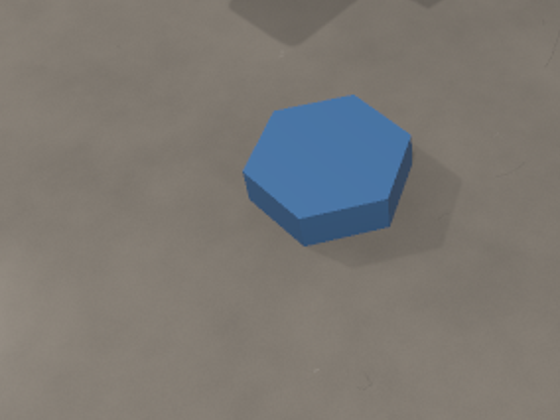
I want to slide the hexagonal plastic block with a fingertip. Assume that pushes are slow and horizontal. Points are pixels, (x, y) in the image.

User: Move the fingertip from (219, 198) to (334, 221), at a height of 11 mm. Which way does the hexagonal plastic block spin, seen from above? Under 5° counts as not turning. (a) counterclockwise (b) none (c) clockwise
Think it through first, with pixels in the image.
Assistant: In the image, it goes mostly right.
The center of mass is at (330, 167). Projected to the push's height, it's at (329, 163).
The push's line passes below the center of mass.
Pushing right, below the center of mass, turns it counterclockwise.
Answer: a
